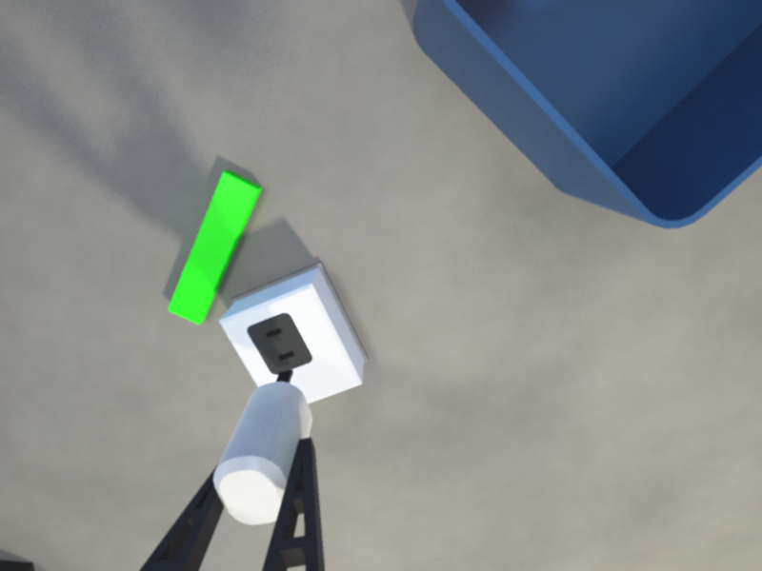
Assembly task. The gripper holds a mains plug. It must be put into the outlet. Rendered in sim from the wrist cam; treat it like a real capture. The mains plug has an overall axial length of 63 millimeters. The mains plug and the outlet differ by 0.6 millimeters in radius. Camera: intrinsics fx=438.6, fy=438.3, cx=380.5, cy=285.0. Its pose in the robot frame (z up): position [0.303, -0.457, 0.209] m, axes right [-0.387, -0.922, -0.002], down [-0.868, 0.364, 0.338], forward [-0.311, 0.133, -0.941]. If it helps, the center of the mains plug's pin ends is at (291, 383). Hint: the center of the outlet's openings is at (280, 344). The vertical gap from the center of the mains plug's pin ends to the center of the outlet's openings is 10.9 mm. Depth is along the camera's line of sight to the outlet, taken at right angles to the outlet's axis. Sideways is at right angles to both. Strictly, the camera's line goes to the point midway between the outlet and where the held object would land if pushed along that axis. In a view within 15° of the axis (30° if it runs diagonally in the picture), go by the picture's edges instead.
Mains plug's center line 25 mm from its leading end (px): (278, 419)
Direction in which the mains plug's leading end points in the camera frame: [0.01, -0.36, 0.93]
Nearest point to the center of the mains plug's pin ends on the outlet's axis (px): (274, 356)
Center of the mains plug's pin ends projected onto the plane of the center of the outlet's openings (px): (295, 370)
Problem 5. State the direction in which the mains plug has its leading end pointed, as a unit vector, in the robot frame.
[0.02, -0.01, -1.00]
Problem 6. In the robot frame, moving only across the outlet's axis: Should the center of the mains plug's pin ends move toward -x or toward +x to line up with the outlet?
+x
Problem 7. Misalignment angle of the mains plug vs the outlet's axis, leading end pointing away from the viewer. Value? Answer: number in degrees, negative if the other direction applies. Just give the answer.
-1.4
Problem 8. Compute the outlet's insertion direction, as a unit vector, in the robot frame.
[0.00, 0.00, -1.00]
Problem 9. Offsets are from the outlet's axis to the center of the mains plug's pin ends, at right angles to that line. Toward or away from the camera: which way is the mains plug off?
Away from the camera
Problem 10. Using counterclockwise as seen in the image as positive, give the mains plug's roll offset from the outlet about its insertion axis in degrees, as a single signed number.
-9.7
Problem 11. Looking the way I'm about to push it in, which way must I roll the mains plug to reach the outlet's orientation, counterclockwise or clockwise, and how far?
Counterclockwise, 9.7°.
